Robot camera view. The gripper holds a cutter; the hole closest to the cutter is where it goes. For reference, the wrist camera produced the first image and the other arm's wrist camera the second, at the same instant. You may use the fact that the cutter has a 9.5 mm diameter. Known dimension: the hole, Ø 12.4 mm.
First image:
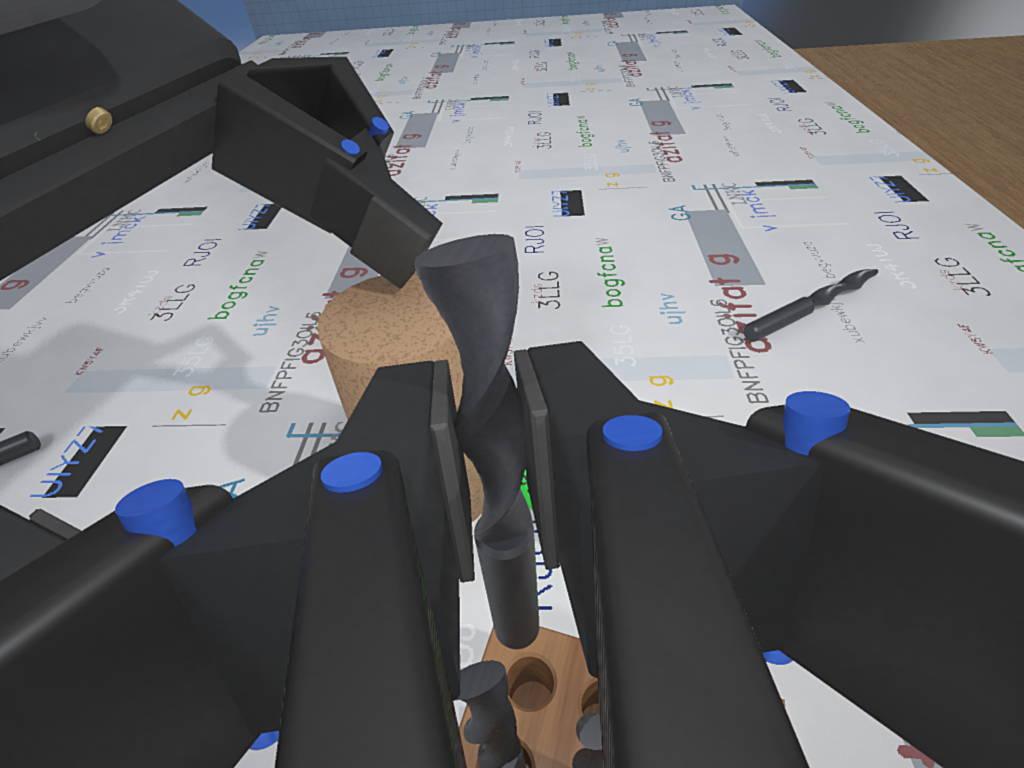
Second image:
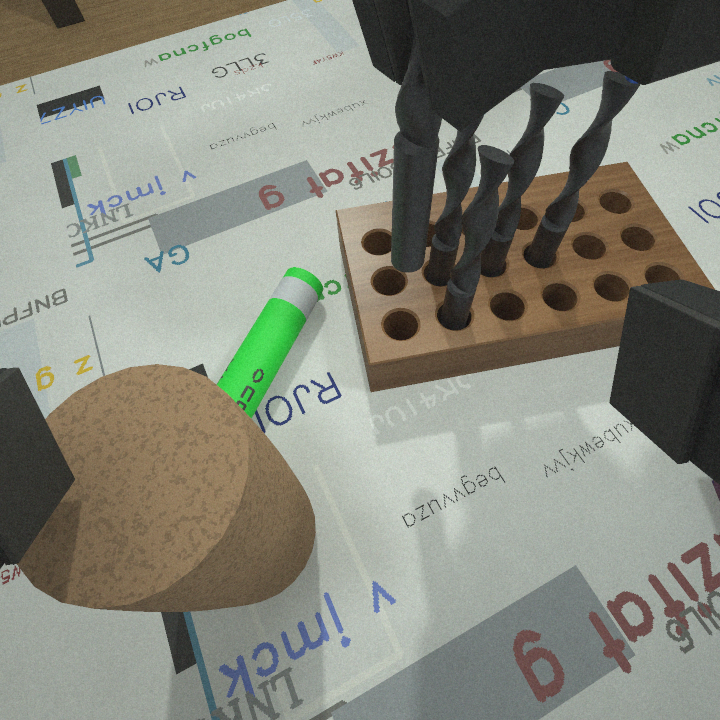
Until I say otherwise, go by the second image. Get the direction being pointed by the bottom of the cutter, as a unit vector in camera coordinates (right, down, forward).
[0.04, 0.46, 0.89]
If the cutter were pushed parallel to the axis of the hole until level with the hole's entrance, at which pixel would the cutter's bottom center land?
(402, 327)
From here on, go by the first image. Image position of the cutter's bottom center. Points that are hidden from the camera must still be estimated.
(517, 627)
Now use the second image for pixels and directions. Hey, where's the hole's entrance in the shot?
(400, 324)
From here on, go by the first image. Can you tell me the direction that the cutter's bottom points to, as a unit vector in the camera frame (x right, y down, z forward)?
[0.06, 0.70, 0.71]
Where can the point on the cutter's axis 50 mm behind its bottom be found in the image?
(498, 491)
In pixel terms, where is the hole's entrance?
(529, 680)
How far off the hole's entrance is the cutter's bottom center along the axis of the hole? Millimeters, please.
35 mm
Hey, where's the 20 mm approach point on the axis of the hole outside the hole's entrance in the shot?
(526, 653)
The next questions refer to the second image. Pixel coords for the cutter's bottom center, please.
(407, 261)
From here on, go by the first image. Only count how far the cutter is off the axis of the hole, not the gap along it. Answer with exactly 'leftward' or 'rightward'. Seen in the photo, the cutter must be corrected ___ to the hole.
rightward
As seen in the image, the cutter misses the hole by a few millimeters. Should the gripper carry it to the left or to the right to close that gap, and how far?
To the right, 1 mm
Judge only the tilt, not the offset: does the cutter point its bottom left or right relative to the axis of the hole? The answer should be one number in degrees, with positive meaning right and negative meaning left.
0.0
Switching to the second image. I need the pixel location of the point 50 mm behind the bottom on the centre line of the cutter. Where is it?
(420, 87)
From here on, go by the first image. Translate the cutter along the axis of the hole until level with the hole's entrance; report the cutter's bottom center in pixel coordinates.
(524, 680)
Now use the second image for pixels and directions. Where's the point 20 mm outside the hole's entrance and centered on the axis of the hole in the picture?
(403, 290)
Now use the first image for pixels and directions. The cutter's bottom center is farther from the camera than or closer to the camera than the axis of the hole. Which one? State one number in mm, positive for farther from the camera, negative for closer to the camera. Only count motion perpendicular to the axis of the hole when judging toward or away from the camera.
0
